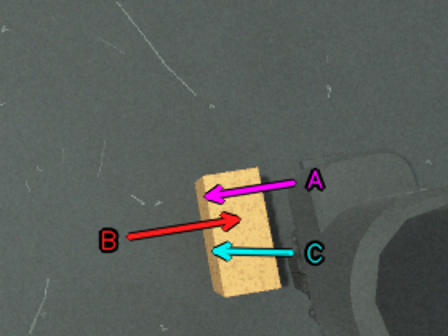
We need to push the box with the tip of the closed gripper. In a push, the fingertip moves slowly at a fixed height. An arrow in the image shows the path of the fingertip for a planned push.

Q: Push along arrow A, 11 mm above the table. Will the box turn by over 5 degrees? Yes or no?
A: Yes
